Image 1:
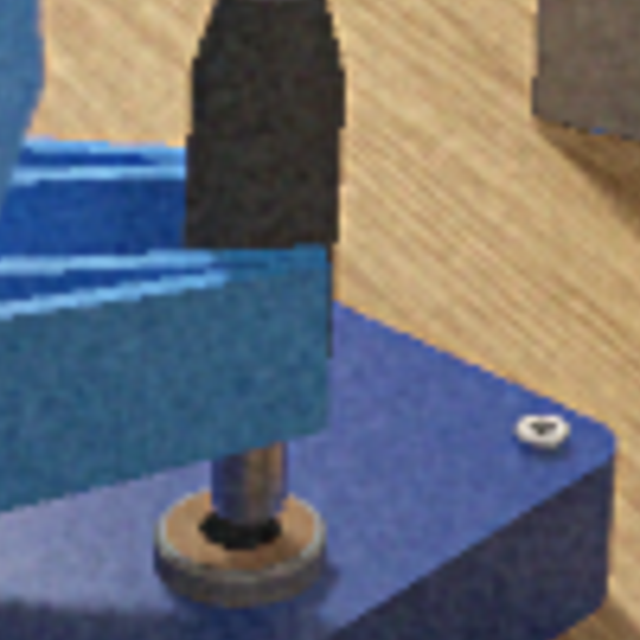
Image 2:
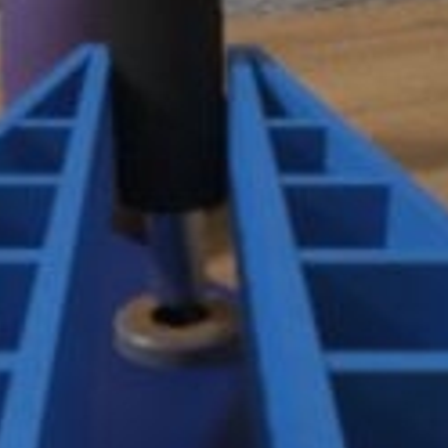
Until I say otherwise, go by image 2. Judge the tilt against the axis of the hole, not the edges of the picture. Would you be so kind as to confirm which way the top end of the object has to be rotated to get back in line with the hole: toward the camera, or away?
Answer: Toward

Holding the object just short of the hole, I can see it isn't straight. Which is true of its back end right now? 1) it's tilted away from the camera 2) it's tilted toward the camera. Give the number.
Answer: 1

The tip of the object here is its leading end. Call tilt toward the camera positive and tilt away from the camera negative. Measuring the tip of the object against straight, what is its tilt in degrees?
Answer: +1.8°

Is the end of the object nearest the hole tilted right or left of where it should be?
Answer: right
